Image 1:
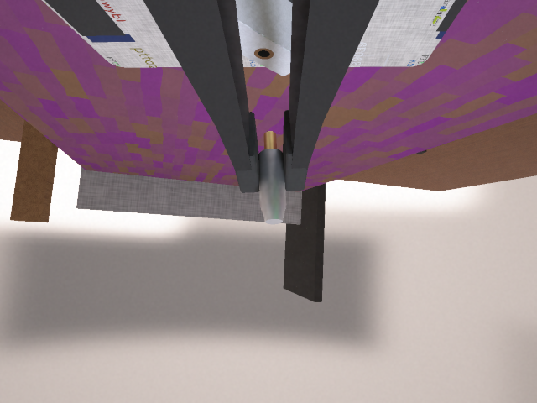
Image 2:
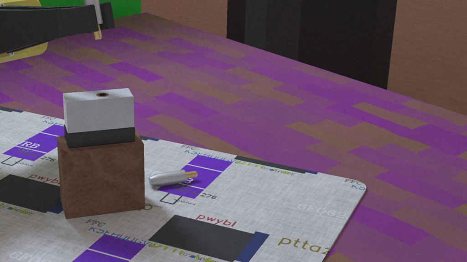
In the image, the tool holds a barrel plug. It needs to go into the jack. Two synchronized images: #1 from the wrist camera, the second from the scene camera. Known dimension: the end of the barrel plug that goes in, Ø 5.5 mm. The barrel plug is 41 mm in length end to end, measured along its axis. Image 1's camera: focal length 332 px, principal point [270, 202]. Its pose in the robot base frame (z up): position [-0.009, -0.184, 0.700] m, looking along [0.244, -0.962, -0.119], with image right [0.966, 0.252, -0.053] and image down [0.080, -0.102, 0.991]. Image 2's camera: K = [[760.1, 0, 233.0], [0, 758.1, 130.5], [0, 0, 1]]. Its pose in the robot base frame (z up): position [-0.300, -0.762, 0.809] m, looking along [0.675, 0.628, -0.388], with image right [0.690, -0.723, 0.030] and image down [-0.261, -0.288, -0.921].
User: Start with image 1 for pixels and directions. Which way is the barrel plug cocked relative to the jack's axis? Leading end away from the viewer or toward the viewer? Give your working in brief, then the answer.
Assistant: If it were straight, the barrel plug would be seen about 71° from end-on
It's seen about 57° from end-on
Its back end leans 71 - 57 = 14° toward the viewer, so its leading end points away from the viewer
So: Away
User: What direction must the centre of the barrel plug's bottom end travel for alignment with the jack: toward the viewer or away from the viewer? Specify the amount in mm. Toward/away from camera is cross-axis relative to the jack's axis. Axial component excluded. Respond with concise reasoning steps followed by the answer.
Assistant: Image 1: leading end at [269, 133], jack at [263, 53]
Image 2: leading end at [98, 39], jack at [102, 94]
Let g be the gap along the axis, d the offset away from image 1's camera, and s the offset to the right in image 1
s ≈ 4.8 mm
In image 1 it looks 31.8 mm out along the axis: 0.86 g + 0.51 d - 0.01 s = 31.8
In image 2 it looks 40.7 mm out along the axis: 0.94 g - 0.22 d + 0.26 s = 40.7
Solving: g = 40.6 mm, d = -6.0 mm
So: Away, 6.0 mm
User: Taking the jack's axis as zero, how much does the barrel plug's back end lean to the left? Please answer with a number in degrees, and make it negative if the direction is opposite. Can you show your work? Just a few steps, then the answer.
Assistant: Leading end at [269, 133]
30 mm back along its center line: [272, 195]
If it were straight, that would be at [266, 200]
The difference has a component of 5.7 px to the right
At about 2.37 px/mm, that's 5.7 / 2.37 = 2.4 mm
Its back end leans asin(2.4 / 30) = 5° that way, so its leading end points to the left
So: -5
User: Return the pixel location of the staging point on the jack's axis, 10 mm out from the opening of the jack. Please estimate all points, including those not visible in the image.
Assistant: [262, 73]
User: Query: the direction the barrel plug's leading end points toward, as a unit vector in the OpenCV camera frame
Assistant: [-0.04, -0.93, 0.37]
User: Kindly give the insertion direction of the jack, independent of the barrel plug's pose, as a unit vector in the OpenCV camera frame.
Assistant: [0.05, -0.99, 0.12]
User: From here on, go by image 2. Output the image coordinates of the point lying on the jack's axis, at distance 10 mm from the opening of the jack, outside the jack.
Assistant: [101, 82]
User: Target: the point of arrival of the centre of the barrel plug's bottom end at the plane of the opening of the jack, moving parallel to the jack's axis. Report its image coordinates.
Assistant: [100, 91]
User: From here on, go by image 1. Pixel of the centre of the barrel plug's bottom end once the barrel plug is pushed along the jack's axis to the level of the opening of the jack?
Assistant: [274, 47]
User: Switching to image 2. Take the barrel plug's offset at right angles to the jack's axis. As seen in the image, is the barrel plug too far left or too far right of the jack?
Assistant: Too far left
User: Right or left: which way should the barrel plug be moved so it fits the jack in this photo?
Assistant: right
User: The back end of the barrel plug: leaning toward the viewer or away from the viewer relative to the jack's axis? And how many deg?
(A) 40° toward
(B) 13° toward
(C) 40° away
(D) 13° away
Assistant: D
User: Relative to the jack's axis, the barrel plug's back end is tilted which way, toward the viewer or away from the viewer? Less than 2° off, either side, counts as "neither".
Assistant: Away
